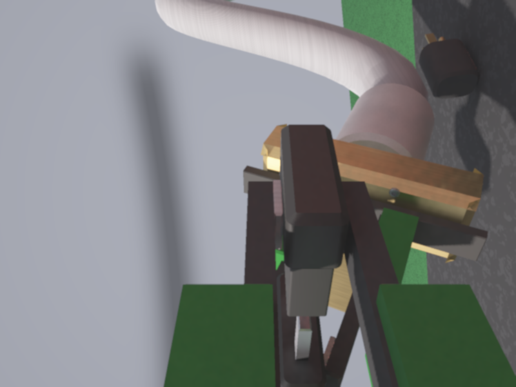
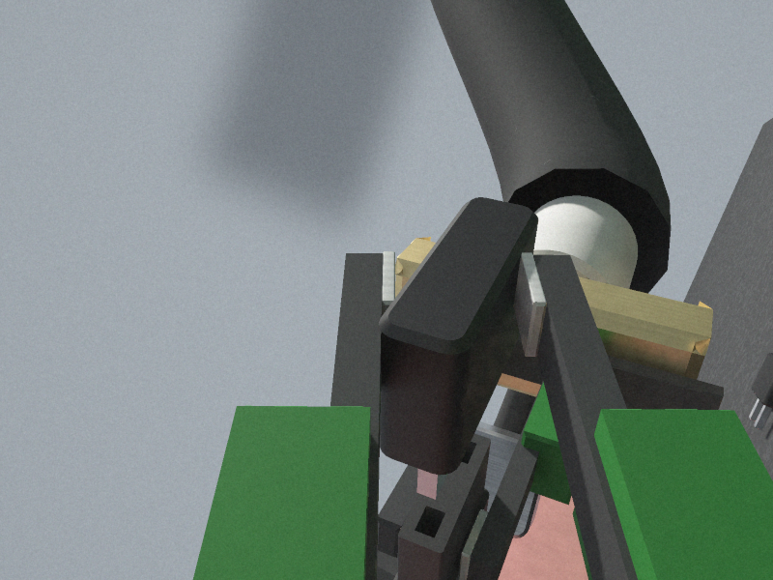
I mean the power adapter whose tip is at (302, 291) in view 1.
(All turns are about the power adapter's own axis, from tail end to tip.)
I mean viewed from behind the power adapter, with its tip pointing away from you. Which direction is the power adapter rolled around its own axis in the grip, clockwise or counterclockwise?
clockwise
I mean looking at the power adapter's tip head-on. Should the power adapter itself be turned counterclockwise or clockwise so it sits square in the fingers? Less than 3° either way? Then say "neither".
clockwise
